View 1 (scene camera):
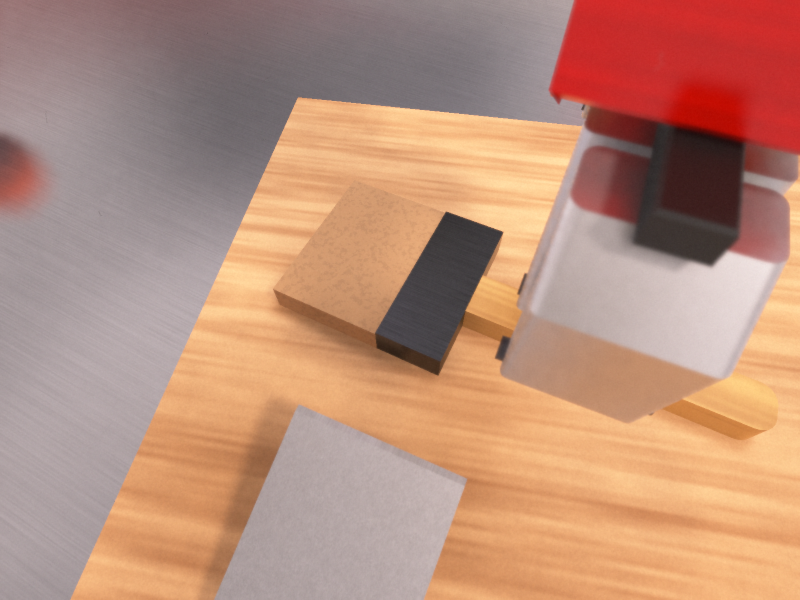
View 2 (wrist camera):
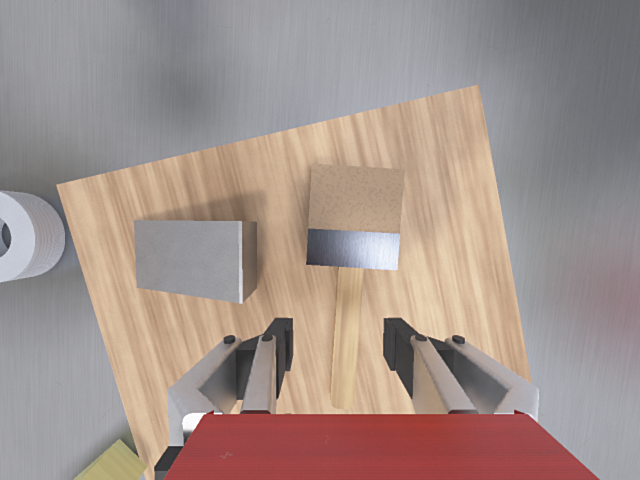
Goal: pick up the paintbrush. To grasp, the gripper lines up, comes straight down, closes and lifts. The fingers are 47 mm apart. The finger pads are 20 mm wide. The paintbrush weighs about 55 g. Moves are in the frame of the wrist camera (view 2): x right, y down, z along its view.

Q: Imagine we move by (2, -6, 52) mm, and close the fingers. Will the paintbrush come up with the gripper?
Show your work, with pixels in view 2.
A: Open fingertips: (303, 300) and (366, 300)
Their height above the table: 6 mm
Way in: clear.
The fingers overlap it by 6 mm from their tips.
Width at the pads: 21 mm
Once gripped, the pads press on it head-on.
Weight: about 55 g
Center of mass: (350, 258), 31 mm horizontally from the middle of where it's gripped
The pads can hold that.
Answer: Yes
